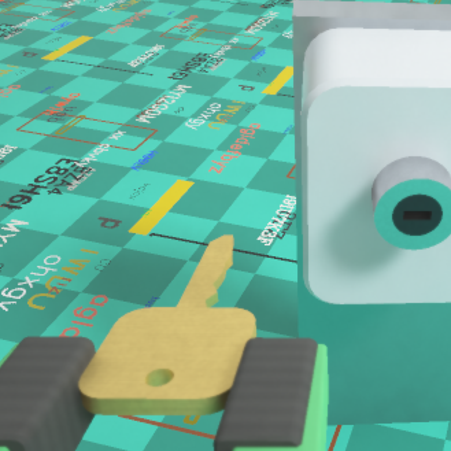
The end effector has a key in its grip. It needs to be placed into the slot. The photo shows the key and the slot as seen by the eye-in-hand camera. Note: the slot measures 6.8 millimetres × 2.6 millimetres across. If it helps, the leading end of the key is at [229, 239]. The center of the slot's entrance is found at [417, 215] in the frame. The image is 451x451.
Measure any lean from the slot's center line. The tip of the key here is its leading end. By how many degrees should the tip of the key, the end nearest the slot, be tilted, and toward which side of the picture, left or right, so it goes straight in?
5° to the left
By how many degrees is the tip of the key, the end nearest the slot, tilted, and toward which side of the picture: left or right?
5° to the right
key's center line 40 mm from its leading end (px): [171, 362]
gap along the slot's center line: 18.6 mm
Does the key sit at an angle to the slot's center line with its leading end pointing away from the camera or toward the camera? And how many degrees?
away, 9 degrees
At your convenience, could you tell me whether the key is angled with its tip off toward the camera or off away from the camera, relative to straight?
Away
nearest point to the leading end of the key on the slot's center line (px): [427, 264]
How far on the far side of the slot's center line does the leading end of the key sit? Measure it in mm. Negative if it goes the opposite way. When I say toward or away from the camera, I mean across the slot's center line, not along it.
-8.2
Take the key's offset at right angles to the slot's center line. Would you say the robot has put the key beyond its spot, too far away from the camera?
No
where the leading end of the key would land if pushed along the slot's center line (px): [238, 190]
